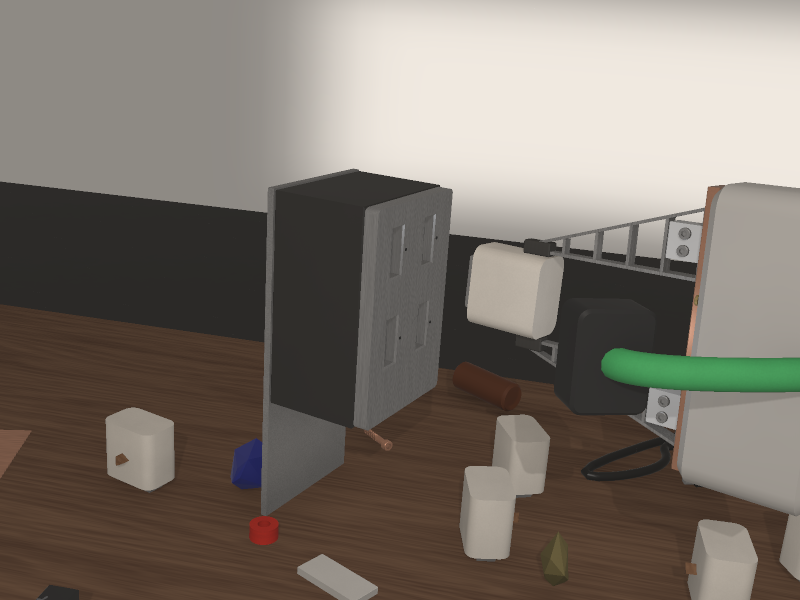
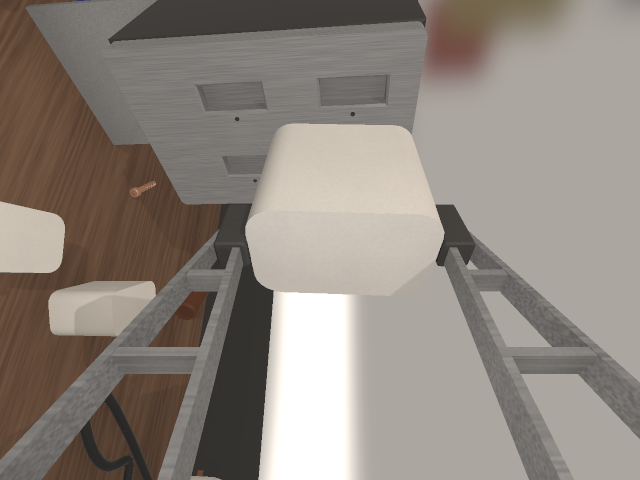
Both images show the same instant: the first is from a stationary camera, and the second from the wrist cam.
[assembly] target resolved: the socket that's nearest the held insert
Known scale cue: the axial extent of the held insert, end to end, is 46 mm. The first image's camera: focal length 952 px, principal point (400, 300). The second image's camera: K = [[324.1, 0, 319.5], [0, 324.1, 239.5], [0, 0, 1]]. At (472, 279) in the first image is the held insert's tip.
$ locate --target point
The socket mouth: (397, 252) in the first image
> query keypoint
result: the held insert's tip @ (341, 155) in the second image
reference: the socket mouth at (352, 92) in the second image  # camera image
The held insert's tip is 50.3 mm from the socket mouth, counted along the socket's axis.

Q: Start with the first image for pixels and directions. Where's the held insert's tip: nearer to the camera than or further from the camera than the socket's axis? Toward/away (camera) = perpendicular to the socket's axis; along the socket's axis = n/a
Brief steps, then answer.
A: The first image: tip at (472, 279), socket at (397, 252)
The second image: tip at (341, 155), socket at (352, 92)
Let g be the gap along the axis, d the offset away from the first image's camera, and s the offset downward in the first image
s ≈ 5.5 mm
In the first image it looks 43.2 mm out along the axis: 0.88 g + 0.48 d = 43.2
In the second image it looks 18.6 mm out along the axis: 0.44 g + 0.85 d - 0.3 s = 18.6
Solving: g = 50.3 mm, d = -2.2 mm
So: Nearer
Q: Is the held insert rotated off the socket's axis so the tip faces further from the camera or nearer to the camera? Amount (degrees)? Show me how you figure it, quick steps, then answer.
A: Tip at (472, 279)
30 mm back along its center line: (521, 291)
If it were straight, that would be at (523, 290)
The difference has a component of 2.0 px nearer to the camera
At about 0.67 px/mm, that's 2.0 / 0.67 = 3.0 mm
Its rear end leans asin(3.0 / 30) = 6° that way, so its tip points further from the camera
So: Further, 6 deg
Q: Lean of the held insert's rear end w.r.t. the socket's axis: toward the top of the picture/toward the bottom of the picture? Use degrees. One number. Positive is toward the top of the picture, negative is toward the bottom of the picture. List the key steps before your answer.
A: Tip at (472, 279)
30 mm back along its center line: (521, 291)
If it were straight, that would be at (523, 290)
The difference has a component of 1.0 px toward the bottom of the picture
At about 1.9 px/mm, that's 1.0 / 1.9 = 0.5 mm
Its rear end leans asin(0.5 / 30) = 1° that way, so its tip points toward the top of the picture
So: -1
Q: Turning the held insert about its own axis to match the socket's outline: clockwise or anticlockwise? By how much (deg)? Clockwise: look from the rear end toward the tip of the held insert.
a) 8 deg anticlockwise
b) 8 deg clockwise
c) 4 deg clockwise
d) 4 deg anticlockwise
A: d
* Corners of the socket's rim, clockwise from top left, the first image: (393, 229), (404, 226), (400, 274), (390, 279)
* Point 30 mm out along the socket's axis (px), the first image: (443, 262)
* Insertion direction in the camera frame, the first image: [-0.86, -0.21, 0.46]
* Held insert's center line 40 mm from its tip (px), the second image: (341, 240)
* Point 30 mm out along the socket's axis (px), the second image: (354, 130)
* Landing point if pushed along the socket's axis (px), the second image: (342, 85)
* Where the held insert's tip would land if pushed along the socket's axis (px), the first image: (393, 261)
